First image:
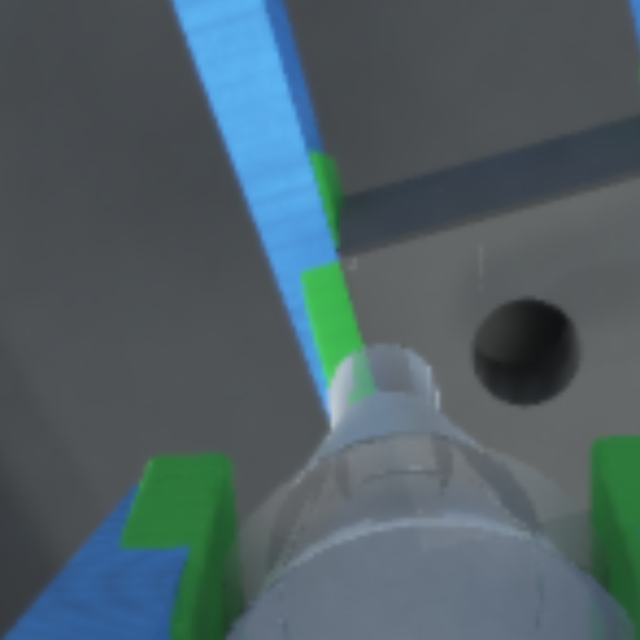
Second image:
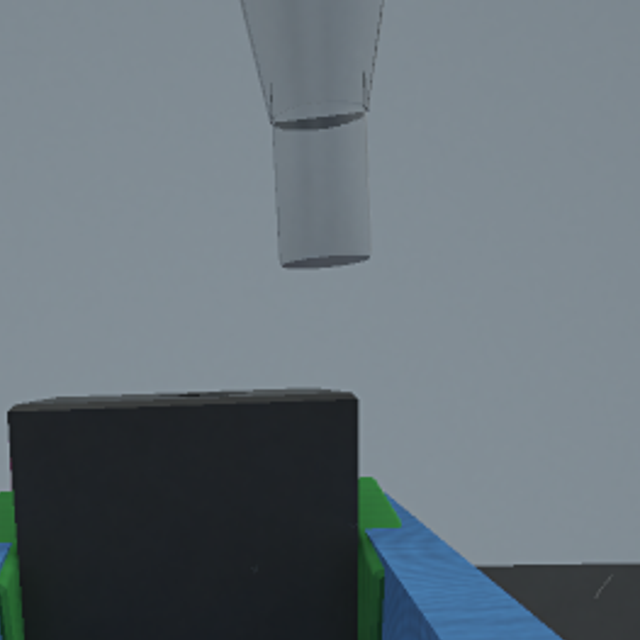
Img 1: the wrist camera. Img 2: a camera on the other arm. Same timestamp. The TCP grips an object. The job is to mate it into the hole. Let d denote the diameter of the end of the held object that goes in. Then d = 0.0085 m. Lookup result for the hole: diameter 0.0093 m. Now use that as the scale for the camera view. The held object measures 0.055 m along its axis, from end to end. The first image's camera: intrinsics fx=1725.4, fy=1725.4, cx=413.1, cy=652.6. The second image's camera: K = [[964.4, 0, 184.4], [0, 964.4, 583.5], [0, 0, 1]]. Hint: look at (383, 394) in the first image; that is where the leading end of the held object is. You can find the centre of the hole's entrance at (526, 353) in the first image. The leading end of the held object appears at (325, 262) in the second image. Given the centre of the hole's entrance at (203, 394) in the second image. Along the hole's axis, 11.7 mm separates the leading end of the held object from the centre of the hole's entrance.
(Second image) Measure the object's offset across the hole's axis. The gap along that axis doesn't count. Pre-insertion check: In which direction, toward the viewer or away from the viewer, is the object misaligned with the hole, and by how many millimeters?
Toward the viewer, 2.3 mm

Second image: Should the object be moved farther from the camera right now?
Yes

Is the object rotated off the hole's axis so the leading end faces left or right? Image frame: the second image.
Right
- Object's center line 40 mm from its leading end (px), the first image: (413, 612)
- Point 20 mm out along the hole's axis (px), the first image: (546, 427)
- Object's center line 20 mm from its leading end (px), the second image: (314, 28)
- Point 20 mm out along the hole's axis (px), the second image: (196, 178)
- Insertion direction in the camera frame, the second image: [0.04, 0.98, 0.21]
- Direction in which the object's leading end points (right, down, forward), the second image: [0.07, 0.98, 0.18]
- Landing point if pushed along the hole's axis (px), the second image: (326, 391)
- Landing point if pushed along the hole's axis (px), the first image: (383, 353)
